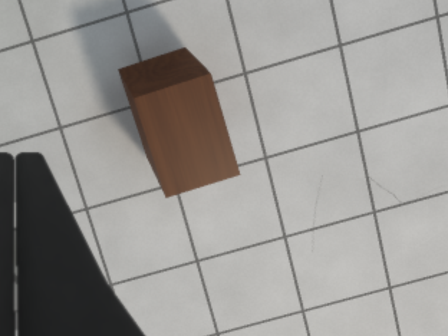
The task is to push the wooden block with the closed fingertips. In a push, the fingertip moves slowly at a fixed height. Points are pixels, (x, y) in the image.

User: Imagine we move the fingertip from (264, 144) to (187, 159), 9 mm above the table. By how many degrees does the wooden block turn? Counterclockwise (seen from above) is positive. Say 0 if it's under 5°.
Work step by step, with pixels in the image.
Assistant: In the image, it goes mostly left.
The center of mass is at (175, 119). Projected to the push's height, it's at (171, 112).
The push's line passes below the center of mass.
Pushing left, below the center of mass, turns it clockwise.
Answer: -39
